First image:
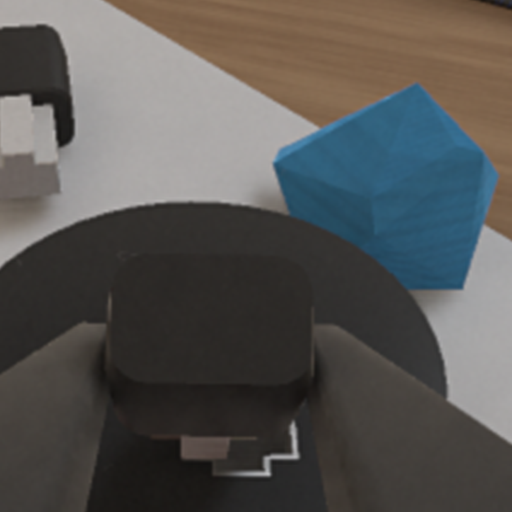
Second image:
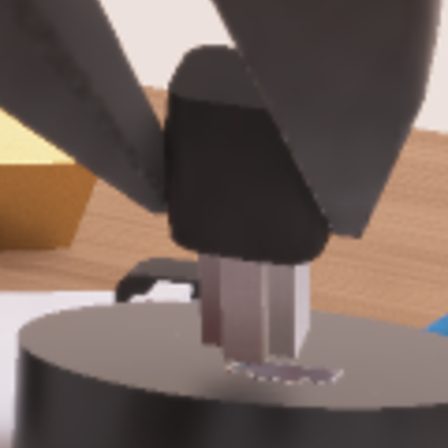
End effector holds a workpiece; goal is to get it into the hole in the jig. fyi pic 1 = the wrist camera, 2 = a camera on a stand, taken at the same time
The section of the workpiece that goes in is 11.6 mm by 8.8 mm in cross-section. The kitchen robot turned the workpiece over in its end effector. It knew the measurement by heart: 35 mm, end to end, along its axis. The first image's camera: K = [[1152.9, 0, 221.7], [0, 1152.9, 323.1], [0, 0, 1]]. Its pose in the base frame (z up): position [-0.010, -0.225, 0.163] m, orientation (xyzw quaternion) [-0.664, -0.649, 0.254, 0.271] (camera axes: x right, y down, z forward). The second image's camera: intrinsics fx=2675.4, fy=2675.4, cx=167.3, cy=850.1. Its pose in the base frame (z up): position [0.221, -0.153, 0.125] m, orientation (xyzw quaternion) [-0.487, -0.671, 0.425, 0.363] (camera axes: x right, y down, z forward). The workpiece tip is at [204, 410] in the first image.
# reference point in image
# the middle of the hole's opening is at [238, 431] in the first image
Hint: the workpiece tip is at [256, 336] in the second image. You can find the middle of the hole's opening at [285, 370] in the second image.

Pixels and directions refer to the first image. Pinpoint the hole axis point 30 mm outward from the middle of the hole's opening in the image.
[247, 236]
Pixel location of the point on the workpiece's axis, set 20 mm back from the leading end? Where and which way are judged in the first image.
[208, 364]
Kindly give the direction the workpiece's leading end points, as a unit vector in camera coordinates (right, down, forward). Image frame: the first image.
[-0.03, 0.29, 0.96]
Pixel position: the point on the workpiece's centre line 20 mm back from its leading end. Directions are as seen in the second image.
[252, 193]
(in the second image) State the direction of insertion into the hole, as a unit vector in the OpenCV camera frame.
[-0.07, 0.92, 0.38]
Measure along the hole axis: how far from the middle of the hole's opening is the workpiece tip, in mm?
3.7 mm
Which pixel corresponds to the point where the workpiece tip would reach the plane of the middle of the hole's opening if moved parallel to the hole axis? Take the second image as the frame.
[253, 366]
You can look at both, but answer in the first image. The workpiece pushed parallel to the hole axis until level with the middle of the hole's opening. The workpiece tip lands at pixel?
[204, 430]
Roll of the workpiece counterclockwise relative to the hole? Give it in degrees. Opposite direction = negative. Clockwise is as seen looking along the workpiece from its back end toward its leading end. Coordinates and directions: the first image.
-2
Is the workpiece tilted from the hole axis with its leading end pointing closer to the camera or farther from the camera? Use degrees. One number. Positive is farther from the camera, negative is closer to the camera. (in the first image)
27
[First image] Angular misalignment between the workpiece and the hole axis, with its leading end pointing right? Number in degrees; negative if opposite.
-2
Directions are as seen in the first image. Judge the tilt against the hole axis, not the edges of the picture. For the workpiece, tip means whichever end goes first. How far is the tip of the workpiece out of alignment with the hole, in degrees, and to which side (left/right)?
2 degrees, left
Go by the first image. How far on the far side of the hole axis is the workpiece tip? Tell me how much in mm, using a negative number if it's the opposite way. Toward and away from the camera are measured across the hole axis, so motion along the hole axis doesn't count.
0.1
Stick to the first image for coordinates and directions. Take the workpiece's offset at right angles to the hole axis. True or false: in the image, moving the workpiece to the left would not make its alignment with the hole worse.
False
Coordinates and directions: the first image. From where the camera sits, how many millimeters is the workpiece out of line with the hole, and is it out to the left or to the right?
4.0 mm, to the left
